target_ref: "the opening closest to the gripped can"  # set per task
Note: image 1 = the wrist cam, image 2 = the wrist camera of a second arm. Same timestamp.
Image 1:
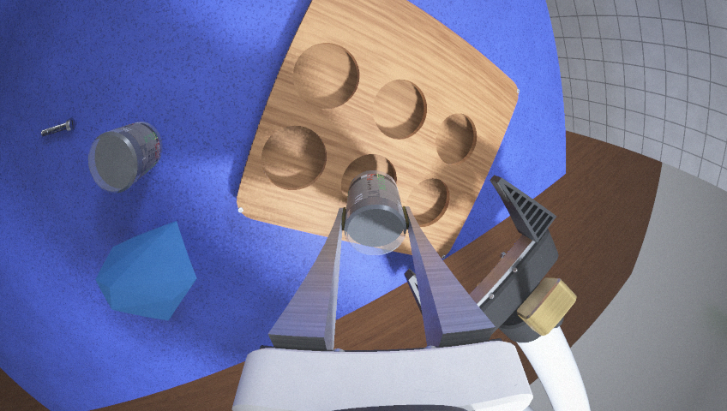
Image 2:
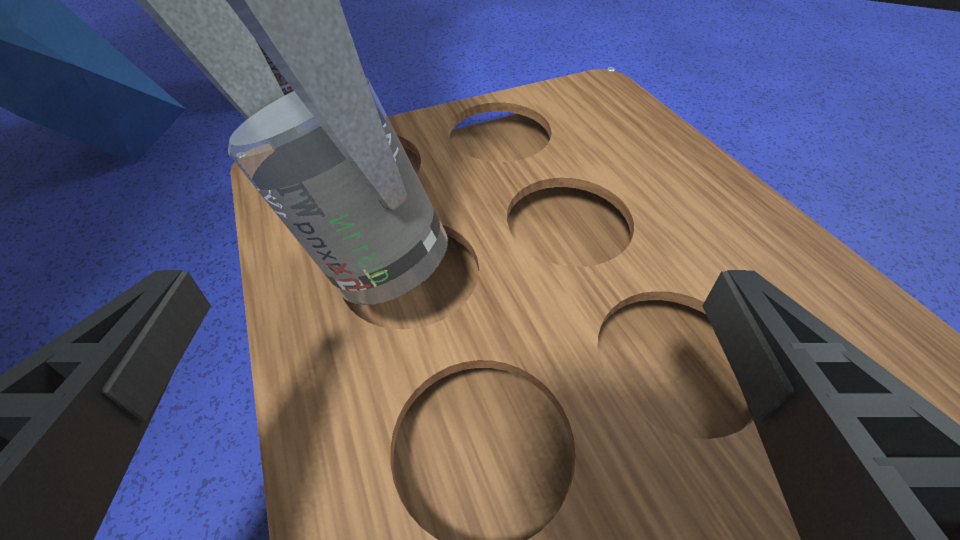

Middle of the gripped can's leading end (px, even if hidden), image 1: (372, 192)
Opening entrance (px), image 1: (369, 183)
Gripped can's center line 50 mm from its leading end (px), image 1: (375, 226)
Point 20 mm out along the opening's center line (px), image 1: (379, 191)
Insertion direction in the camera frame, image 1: [-0.33, -0.37, 0.87]
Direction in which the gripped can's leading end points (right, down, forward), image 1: [0.01, -0.50, 0.87]
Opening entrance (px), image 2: (409, 269)
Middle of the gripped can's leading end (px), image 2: (394, 263)
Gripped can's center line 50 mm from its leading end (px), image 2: (312, 134)
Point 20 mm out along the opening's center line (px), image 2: (401, 231)
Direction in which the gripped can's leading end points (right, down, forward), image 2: [0.33, 0.70, 0.63]
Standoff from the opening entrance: 7.8 mm
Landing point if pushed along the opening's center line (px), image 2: (398, 277)
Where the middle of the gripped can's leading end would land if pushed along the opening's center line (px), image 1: (369, 189)

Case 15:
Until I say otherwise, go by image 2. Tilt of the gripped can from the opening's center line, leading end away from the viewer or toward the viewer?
Toward

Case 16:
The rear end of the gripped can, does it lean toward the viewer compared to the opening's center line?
No

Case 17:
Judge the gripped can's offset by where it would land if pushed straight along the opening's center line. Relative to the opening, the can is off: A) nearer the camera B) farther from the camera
A

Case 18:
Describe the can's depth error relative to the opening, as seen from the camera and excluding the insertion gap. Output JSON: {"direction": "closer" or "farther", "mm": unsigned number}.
{"direction": "closer", "mm": 2.4}

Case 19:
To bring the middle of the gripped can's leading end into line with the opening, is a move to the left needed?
No

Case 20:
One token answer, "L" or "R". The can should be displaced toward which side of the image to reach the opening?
R

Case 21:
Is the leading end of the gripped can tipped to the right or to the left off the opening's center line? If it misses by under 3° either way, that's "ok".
Right

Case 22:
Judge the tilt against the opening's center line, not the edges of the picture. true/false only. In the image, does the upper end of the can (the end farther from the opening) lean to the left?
true
